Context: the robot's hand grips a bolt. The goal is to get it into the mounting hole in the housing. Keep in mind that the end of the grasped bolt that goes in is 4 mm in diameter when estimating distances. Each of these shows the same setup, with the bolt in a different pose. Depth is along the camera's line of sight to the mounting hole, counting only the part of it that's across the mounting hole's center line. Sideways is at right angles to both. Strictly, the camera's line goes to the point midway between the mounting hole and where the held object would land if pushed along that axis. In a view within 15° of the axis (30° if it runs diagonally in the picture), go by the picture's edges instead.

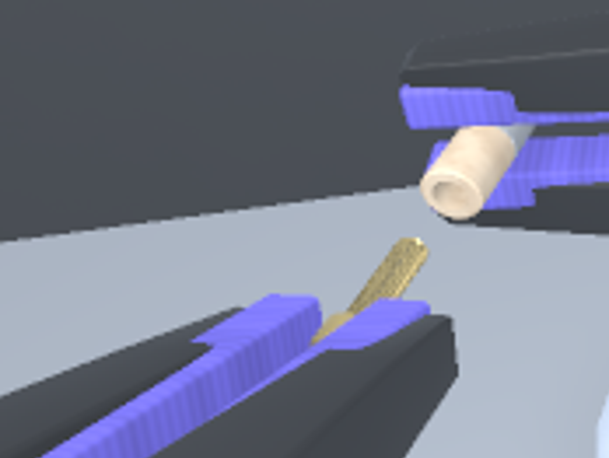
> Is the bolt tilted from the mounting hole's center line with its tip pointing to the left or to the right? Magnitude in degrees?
0 degrees

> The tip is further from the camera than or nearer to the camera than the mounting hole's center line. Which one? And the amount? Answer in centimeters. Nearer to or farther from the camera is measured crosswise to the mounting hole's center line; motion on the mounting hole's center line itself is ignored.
0.00 cm

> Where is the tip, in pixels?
x=413, y=248

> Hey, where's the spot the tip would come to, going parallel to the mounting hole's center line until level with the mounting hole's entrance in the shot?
x=450, y=196

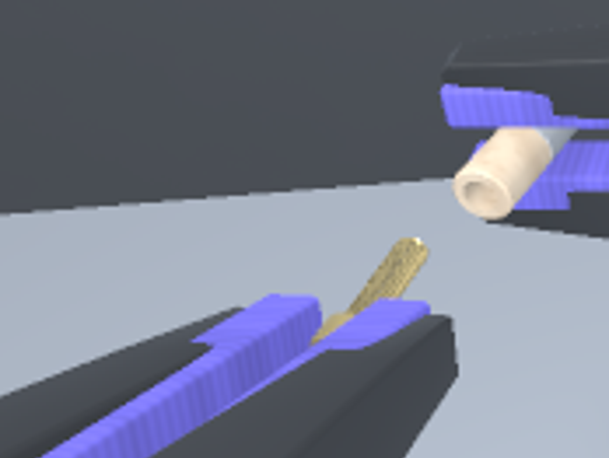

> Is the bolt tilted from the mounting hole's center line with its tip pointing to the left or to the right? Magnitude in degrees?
left, 5 degrees

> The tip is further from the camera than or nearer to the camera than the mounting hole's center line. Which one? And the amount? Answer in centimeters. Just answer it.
further, 0.20 cm

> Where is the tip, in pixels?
x=413, y=248

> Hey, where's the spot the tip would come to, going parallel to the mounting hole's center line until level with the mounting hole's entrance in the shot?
x=461, y=195

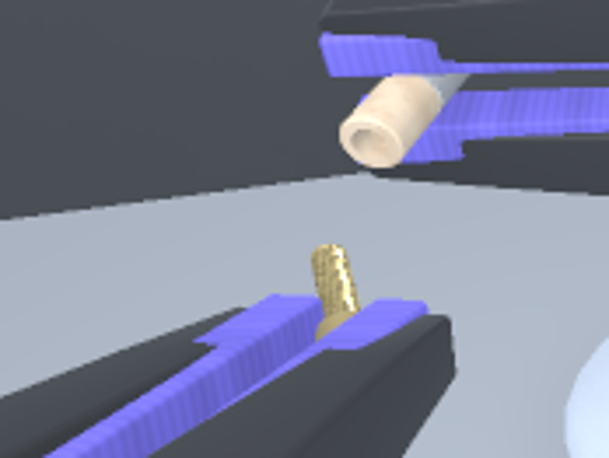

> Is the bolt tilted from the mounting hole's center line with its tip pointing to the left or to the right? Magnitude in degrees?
left, 24 degrees

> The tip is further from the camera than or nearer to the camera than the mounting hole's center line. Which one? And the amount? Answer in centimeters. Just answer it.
further, 0.45 cm

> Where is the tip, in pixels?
x=328, y=256

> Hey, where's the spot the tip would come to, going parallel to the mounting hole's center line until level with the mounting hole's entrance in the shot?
x=385, y=185

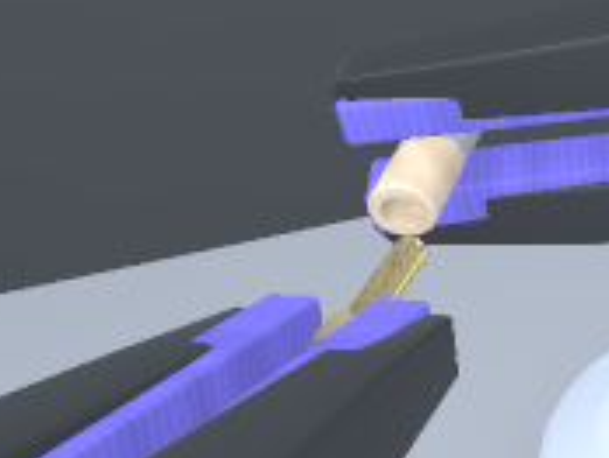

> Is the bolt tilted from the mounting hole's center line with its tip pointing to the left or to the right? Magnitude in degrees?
right, 5 degrees

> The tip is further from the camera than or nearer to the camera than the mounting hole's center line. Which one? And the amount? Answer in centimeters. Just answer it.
further, 0.22 cm

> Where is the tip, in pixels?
x=413, y=248

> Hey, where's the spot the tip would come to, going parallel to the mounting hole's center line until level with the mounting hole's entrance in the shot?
x=420, y=235

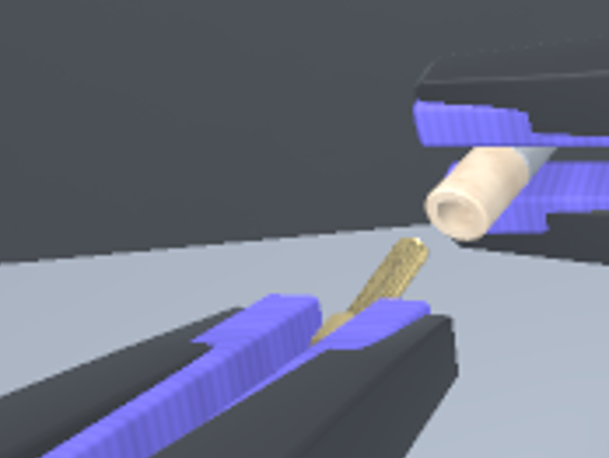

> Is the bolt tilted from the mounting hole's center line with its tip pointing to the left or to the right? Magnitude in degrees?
left, 5 degrees

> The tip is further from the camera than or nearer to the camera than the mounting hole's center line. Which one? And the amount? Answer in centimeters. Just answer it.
further, 0.38 cm

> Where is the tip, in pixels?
x=413, y=248

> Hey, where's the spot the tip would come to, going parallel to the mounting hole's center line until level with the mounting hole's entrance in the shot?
x=432, y=227
